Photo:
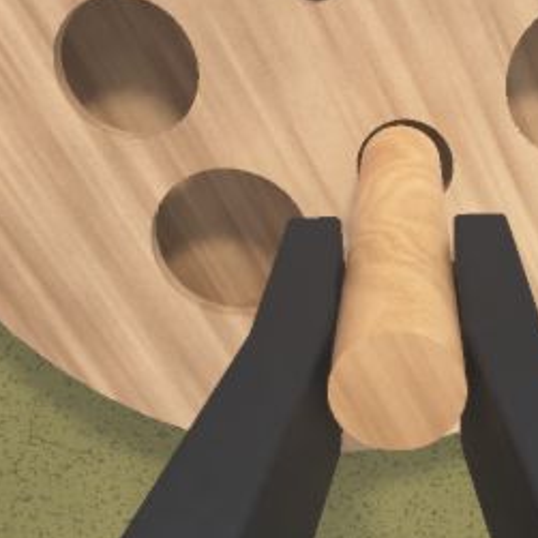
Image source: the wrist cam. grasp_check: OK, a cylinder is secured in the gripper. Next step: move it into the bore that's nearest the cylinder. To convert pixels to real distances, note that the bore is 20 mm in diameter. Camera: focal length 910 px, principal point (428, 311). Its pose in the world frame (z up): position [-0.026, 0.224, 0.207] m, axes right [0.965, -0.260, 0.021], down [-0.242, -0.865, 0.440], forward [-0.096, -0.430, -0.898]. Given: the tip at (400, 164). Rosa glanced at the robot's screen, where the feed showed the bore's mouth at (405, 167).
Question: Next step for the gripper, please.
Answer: It's lined up and straight, so slide it straight in.
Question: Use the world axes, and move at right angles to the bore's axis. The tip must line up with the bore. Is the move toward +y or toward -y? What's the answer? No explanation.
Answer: -y
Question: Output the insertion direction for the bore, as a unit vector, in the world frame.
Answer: [0.00, 0.00, -1.00]
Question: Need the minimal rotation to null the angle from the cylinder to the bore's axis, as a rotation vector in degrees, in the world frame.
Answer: [0, 0, 0]
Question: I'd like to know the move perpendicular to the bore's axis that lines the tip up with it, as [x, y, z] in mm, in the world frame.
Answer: [0.7, -0.9, 0.0]
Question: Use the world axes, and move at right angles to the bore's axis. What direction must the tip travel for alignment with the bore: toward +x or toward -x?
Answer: +x
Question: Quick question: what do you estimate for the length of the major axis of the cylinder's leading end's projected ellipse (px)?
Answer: 79 px
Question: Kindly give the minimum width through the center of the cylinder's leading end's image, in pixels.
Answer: 76 px
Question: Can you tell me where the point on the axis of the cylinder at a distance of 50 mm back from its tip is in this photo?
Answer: (399, 258)
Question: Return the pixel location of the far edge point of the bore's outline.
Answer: (404, 213)
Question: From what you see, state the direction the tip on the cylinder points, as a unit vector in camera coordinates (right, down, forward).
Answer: [-0.02, -0.44, 0.90]
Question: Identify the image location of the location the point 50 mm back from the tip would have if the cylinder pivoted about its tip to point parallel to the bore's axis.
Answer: (398, 258)
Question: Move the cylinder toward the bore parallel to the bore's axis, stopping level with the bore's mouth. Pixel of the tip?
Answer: (400, 164)
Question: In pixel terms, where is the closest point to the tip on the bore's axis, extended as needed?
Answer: (405, 167)
